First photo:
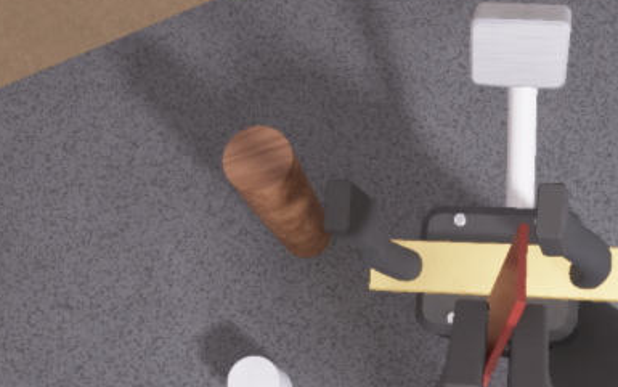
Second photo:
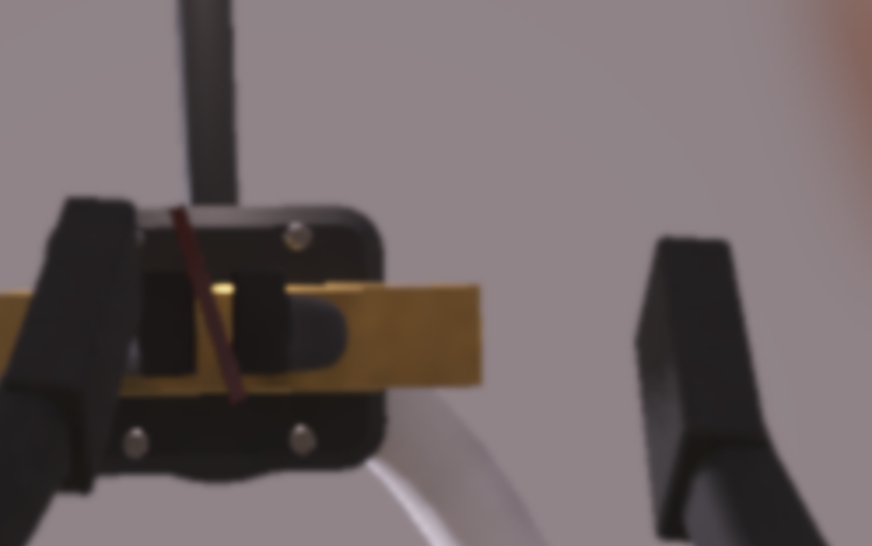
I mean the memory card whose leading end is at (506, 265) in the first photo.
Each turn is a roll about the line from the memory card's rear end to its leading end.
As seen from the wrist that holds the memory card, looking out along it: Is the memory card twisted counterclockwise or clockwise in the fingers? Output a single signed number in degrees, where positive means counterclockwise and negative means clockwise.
-17

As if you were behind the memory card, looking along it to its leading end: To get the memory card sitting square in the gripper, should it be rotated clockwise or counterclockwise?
counterclockwise

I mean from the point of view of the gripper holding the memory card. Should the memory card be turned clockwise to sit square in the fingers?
no
